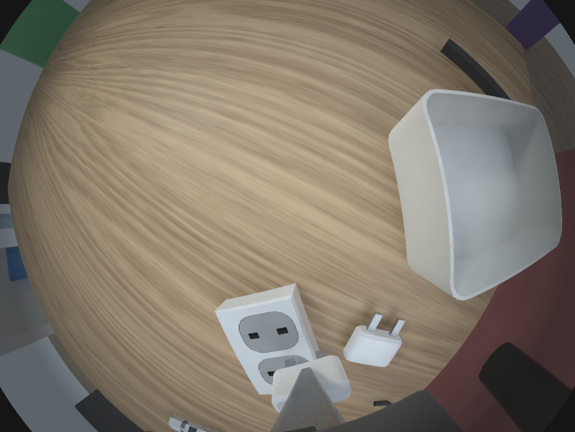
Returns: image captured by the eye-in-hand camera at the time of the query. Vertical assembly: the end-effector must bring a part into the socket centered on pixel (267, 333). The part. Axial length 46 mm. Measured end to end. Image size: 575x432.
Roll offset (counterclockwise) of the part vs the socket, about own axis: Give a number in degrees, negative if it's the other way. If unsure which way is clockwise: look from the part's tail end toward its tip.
0
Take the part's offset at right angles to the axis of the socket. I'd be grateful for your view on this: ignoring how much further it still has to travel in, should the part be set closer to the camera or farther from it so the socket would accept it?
closer
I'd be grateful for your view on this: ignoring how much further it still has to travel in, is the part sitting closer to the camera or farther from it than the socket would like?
farther
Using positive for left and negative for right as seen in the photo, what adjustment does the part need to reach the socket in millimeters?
+29.3 mm
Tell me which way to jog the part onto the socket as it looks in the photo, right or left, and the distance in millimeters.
Left, 29.3 millimeters
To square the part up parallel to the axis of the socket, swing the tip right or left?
Right
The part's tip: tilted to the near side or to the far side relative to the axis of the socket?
Far side
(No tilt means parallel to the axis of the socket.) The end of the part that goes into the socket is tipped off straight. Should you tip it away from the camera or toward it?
toward
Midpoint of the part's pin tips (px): [305, 356]
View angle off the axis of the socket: 36 deg
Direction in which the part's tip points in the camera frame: [-0.01, 0.04, 1.00]
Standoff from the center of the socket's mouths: 4.9 mm
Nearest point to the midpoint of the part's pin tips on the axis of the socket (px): [266, 337]
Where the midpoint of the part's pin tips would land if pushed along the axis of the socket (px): [305, 352]
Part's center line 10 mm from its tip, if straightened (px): [304, 365]
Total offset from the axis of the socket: 30.9 mm
